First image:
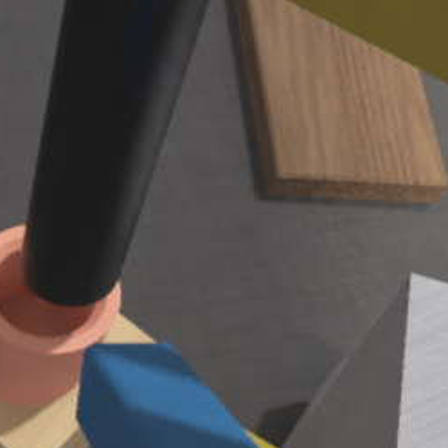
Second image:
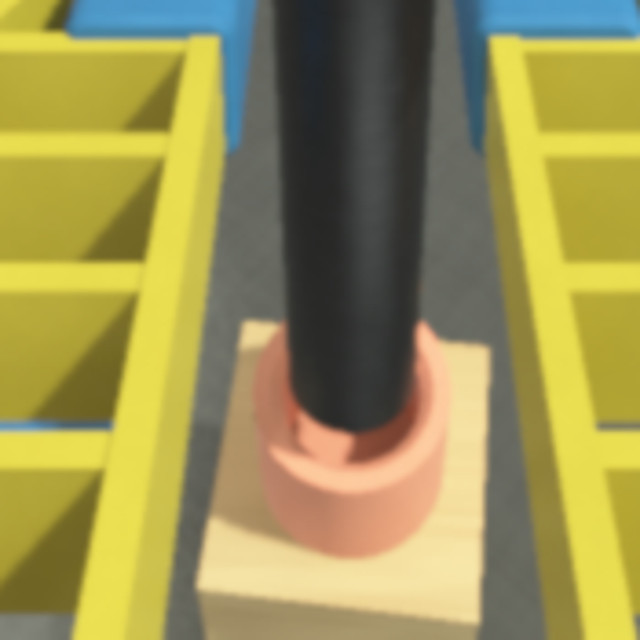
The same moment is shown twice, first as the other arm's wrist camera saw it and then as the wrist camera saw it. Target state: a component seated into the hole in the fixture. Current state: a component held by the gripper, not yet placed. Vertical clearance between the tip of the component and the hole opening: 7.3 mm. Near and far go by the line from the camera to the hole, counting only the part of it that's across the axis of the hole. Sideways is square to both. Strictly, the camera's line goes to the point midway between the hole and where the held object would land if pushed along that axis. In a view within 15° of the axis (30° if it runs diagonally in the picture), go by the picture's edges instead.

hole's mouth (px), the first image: (44, 286)
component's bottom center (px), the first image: (69, 265)
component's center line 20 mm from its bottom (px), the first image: (94, 162)
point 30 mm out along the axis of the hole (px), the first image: (101, 147)
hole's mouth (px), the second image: (351, 387)
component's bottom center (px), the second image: (352, 371)
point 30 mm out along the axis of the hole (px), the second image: (351, 226)
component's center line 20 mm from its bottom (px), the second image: (352, 243)
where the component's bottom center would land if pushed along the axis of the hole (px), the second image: (352, 406)
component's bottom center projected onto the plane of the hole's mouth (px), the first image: (57, 294)
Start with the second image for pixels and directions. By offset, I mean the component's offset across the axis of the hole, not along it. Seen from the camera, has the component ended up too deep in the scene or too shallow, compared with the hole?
Too shallow
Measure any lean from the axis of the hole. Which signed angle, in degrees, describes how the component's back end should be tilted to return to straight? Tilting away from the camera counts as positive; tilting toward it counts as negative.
-6°
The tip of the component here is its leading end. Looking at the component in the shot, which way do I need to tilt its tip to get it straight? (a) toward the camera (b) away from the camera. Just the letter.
b
